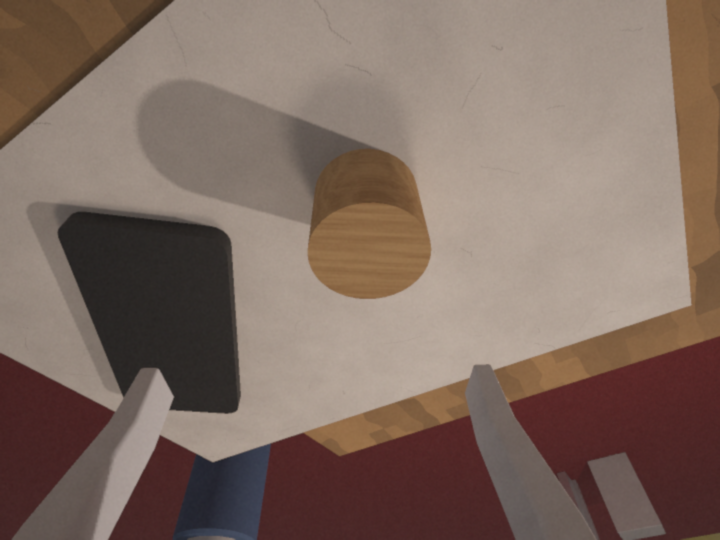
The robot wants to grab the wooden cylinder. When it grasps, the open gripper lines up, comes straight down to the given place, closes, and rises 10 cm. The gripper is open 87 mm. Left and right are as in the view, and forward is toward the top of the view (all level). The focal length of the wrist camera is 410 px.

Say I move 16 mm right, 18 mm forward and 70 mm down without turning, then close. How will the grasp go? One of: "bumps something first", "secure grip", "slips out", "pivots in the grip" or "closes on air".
secure grip
